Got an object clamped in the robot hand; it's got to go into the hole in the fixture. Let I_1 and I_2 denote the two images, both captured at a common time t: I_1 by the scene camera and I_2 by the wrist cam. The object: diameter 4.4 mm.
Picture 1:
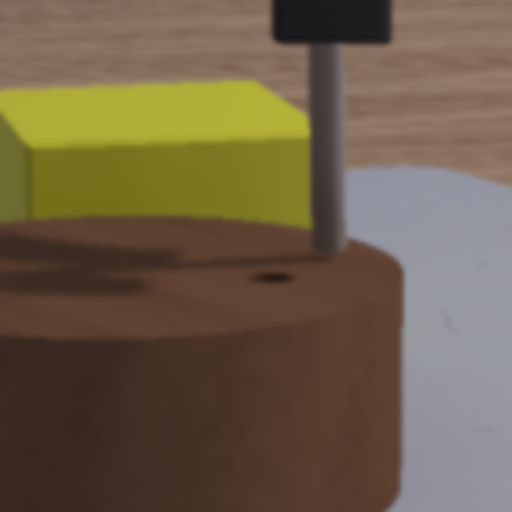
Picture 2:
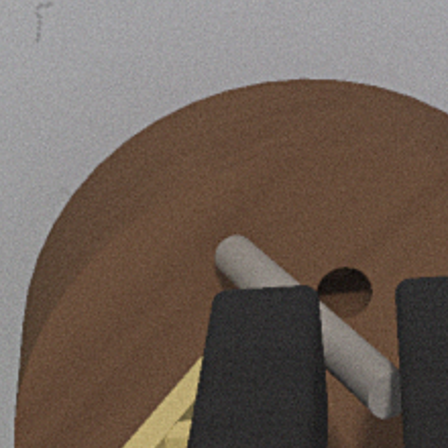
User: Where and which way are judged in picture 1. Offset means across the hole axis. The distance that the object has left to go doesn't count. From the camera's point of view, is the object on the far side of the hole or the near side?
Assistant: The far side
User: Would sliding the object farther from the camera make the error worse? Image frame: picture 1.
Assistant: Yes
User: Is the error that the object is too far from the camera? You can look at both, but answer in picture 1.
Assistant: Yes
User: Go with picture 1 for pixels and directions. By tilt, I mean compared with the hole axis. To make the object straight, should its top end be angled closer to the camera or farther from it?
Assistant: It should be angled farther from the camera.
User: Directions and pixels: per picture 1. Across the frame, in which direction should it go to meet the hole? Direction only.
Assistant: left
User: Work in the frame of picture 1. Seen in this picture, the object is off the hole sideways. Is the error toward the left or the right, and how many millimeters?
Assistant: Toward the right, 7.2 mm
